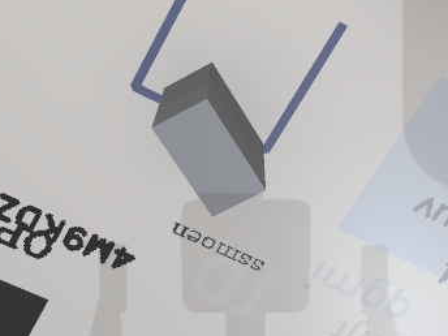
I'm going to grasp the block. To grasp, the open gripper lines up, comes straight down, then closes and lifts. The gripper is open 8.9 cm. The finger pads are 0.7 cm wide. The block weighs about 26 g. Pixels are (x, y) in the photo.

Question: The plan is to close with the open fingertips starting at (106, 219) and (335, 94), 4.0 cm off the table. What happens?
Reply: The fingers miss it, and close on air.
